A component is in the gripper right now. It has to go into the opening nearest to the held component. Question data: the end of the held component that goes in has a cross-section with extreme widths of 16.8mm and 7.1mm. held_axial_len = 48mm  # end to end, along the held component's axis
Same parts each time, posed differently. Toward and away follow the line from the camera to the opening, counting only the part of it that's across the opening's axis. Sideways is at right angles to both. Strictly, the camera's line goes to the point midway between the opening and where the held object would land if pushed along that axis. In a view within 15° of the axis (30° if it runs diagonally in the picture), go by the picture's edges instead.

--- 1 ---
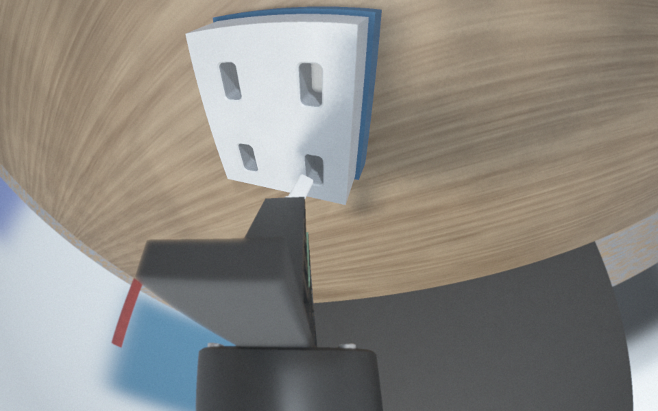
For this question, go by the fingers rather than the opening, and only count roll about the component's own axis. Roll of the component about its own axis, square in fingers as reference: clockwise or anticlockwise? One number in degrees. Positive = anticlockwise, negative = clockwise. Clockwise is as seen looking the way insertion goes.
-23.1
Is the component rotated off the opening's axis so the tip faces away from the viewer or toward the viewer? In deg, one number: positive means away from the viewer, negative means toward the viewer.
-2.8
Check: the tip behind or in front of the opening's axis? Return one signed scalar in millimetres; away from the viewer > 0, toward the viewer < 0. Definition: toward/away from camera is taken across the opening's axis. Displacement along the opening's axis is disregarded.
2.3
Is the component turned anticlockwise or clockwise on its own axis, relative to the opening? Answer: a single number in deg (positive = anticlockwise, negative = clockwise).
-23.0
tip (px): [302, 186]

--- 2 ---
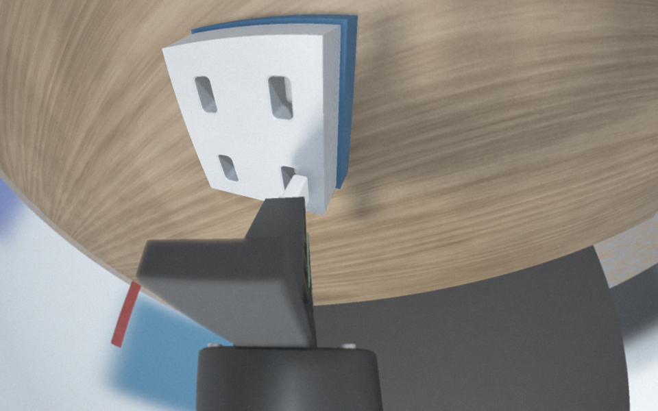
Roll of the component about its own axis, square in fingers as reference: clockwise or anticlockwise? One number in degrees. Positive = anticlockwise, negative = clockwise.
0.0
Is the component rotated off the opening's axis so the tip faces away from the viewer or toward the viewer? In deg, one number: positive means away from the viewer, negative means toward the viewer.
0.0
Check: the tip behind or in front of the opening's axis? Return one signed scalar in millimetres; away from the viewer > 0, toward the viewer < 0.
-3.5
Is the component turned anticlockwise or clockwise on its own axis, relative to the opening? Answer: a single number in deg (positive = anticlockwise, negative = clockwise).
0.0
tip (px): [301, 187]

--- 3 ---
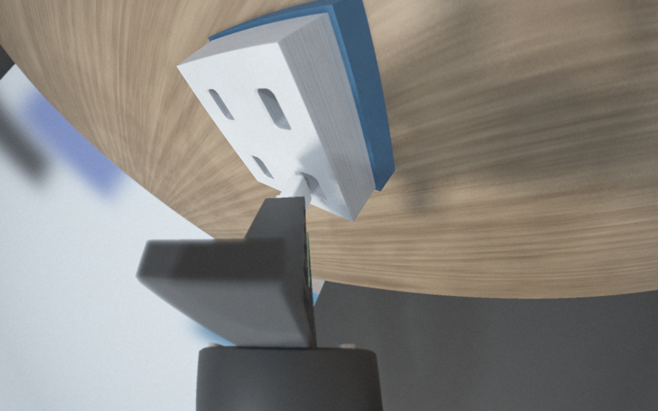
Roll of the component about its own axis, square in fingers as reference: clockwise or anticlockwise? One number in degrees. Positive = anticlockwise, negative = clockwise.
12.7
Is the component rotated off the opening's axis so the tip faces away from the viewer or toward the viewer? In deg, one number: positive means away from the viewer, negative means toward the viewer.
20.0
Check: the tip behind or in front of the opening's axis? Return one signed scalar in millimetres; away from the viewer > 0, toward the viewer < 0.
3.6
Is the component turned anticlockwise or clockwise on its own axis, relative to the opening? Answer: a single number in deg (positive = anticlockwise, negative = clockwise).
-0.4
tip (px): [301, 187]
